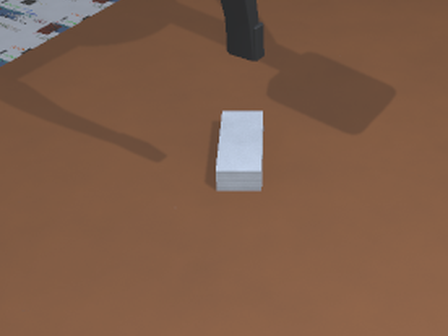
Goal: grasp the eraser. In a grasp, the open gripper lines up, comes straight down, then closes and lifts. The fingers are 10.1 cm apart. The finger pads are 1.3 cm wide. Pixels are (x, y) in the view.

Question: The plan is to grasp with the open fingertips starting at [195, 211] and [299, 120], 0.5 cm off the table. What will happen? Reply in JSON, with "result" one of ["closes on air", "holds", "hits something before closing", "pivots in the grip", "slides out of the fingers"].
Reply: {"result": "holds"}
